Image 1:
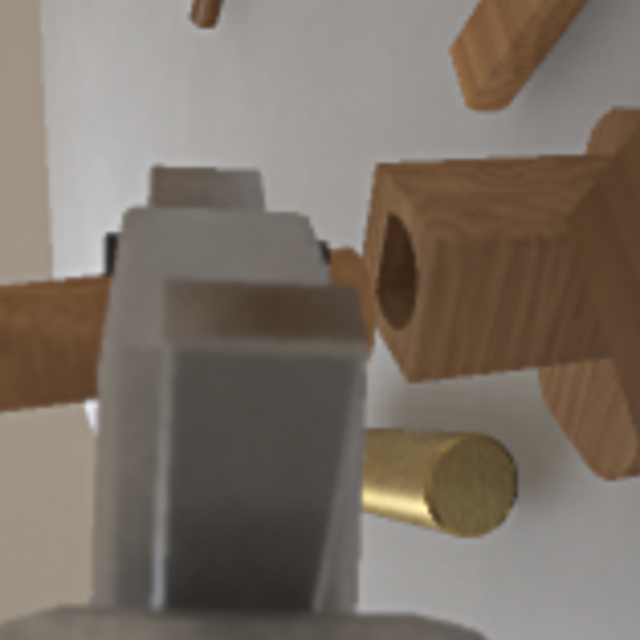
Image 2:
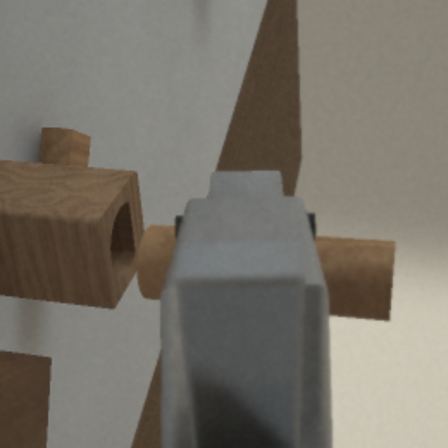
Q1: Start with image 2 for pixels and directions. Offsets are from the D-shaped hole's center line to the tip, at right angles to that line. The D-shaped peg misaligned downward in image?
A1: Yes
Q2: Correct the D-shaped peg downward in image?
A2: No
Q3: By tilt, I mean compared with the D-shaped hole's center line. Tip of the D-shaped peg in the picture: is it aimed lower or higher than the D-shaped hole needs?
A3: lower
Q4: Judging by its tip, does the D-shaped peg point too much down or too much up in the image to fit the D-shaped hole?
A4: down
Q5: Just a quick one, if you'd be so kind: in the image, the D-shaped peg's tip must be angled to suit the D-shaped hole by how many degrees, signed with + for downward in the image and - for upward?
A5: -2°
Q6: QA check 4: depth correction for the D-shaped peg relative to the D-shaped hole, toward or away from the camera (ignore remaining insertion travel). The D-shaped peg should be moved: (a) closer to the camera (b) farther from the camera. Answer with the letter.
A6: b
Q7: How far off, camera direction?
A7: 6.3 mm too close to the camera.
